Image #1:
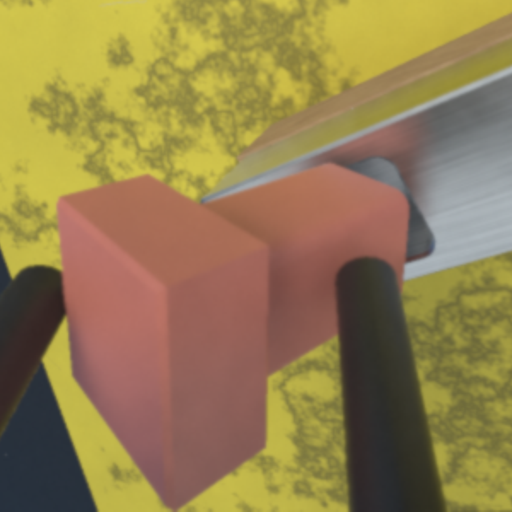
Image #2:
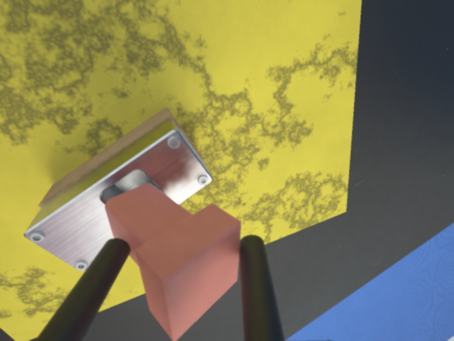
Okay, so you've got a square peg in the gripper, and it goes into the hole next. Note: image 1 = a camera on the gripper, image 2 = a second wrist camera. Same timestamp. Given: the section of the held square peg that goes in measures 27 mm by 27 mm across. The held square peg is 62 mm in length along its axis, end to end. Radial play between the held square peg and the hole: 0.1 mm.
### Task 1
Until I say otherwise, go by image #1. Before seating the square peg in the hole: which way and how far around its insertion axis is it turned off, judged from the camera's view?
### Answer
clockwise 29°
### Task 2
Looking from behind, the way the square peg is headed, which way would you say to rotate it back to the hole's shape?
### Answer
Counterclockwise.
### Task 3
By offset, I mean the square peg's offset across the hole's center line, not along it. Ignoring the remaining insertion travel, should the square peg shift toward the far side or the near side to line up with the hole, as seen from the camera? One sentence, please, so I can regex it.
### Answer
It should shift toward the far side.
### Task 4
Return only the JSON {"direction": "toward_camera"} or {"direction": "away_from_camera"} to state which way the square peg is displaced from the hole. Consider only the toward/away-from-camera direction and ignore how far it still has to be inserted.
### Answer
{"direction": "toward_camera"}
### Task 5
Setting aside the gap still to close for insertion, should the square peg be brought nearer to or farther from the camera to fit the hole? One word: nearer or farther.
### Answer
farther
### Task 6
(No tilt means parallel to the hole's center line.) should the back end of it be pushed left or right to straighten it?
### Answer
right
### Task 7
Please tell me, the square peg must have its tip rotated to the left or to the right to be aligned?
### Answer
To the left.
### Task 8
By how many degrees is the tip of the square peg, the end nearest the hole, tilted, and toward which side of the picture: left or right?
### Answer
28° to the right
